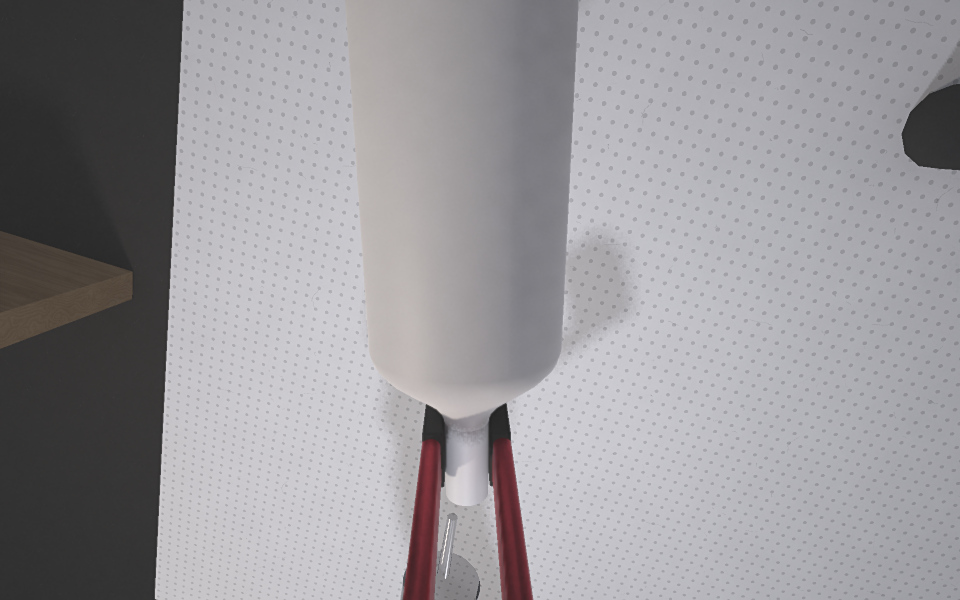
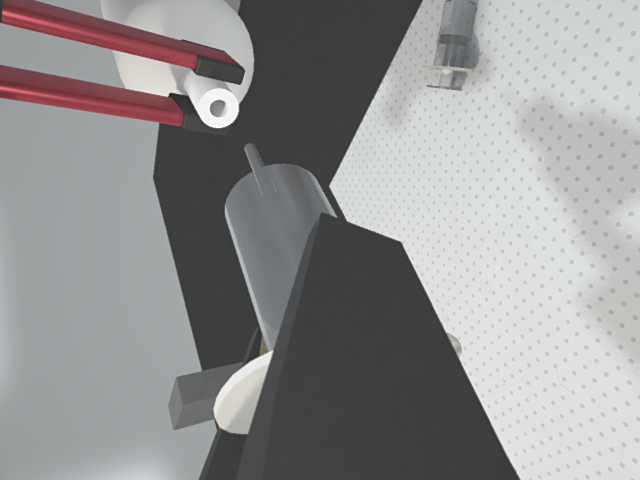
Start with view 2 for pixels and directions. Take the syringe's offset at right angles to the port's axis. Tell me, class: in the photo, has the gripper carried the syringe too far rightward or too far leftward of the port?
It has carried it too far rightward.

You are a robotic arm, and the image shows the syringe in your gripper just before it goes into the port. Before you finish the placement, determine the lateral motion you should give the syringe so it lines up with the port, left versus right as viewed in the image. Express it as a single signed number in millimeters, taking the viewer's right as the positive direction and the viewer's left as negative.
-4 mm

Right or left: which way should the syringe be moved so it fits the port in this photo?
left

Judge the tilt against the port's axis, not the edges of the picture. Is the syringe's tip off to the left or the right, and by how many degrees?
The right, 3°

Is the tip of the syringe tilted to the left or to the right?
The tip is tilted to the right.

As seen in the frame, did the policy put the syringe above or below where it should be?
Below

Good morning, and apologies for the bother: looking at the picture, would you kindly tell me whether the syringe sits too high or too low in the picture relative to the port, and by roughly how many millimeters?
Too low, by 7 mm

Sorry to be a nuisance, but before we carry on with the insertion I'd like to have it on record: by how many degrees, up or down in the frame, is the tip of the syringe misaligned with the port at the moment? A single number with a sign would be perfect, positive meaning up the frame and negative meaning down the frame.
+8°

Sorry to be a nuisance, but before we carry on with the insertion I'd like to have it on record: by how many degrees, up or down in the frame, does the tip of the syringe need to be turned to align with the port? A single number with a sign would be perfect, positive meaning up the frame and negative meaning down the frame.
-8°

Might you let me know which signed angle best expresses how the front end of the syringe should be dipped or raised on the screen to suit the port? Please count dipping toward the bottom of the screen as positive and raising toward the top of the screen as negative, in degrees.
+8°
